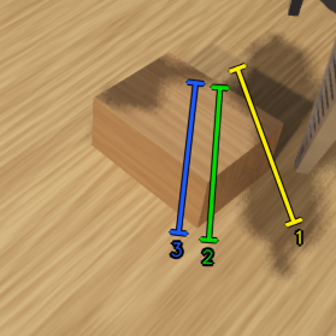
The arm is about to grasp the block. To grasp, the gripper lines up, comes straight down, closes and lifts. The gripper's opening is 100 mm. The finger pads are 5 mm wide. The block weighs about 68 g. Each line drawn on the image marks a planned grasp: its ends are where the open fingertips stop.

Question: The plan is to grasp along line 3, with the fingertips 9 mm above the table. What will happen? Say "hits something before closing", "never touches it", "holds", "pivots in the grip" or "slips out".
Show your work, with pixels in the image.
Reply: Open fingertips: [178, 232] and [195, 82]
Way in: clear.
The fingers overlap it by 23 mm from their tips.
Width at the pads: 67 mm
Once gripped, the pads press on it about 30° from head-on.
Weight: about 68 g
Center of mass: [182, 135], 5 mm horizontally from the middle of where it's gripped
The pads can hold that.
Answer: holds
